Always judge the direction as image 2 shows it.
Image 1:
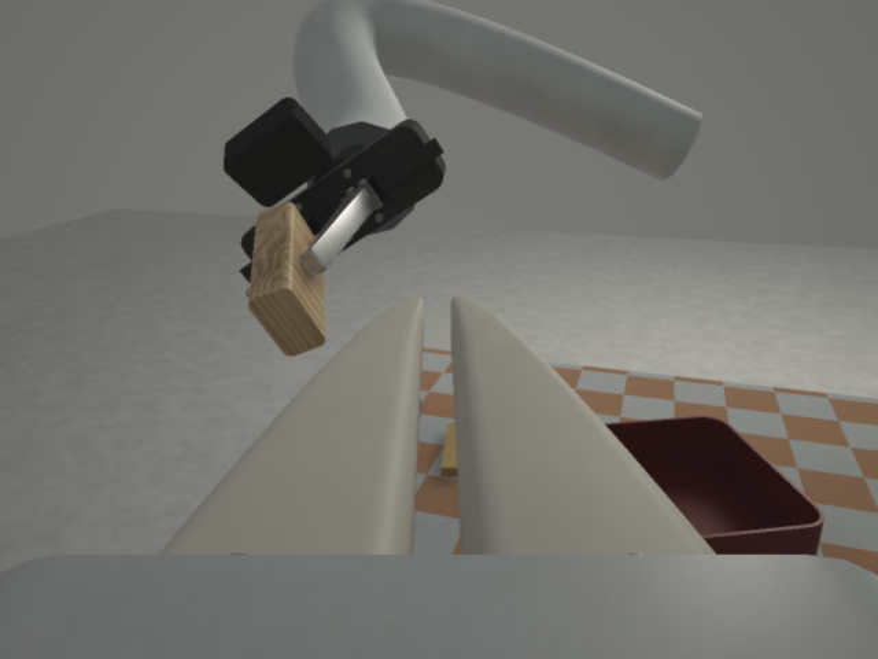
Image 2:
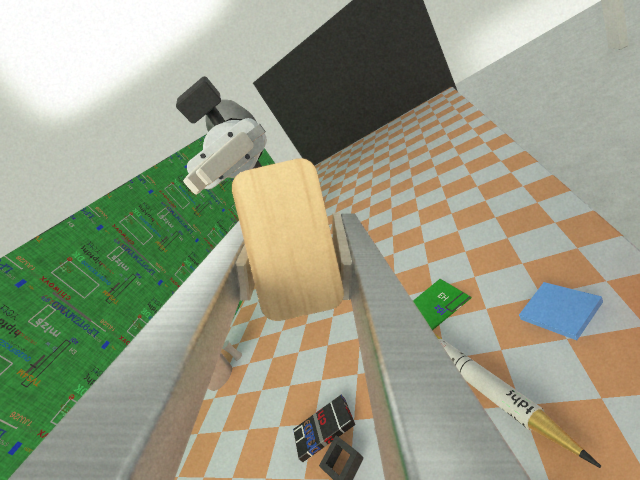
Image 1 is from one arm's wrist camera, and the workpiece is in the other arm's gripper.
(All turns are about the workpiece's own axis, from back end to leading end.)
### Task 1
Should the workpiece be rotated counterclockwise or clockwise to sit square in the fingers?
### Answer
clockwise

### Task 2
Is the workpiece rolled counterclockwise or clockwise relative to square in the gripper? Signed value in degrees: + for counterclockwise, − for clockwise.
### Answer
12

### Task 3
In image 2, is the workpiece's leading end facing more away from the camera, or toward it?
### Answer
away
